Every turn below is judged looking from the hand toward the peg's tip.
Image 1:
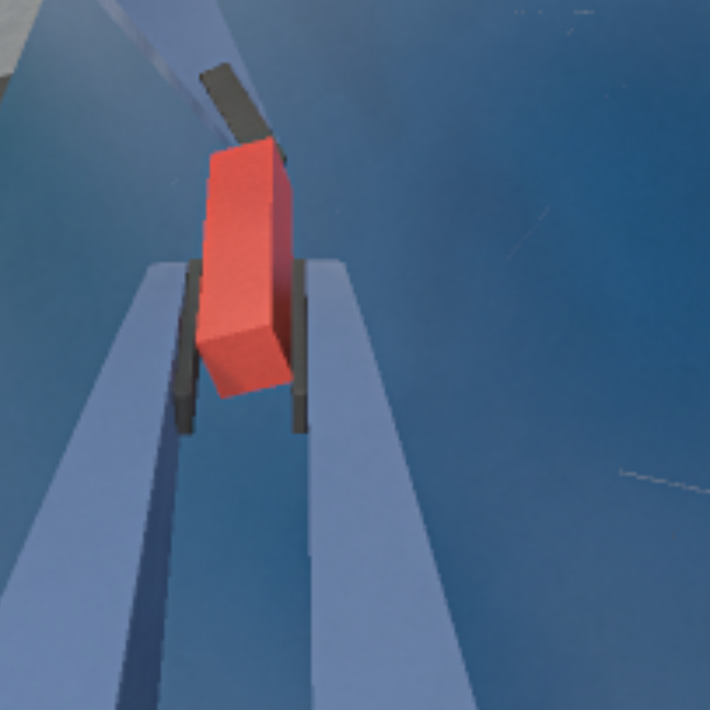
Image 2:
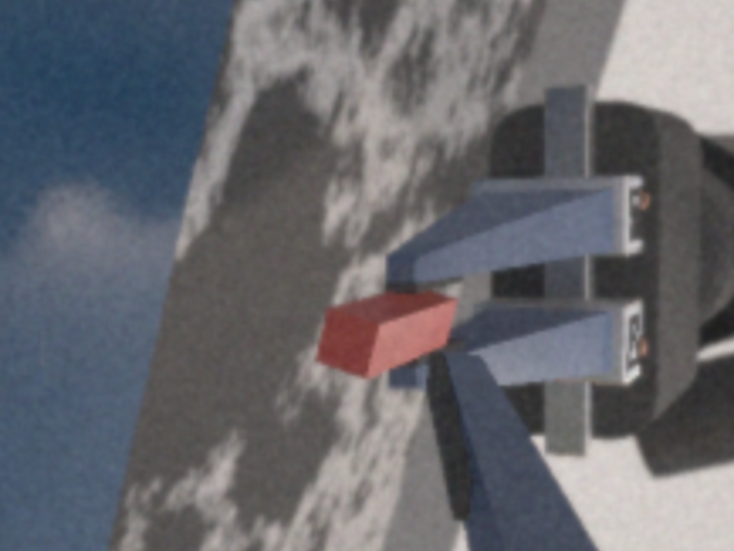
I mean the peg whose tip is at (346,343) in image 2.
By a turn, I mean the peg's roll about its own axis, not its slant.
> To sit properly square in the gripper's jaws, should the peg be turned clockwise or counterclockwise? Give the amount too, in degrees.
clockwise, 16.4 deg
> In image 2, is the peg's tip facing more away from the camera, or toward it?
toward
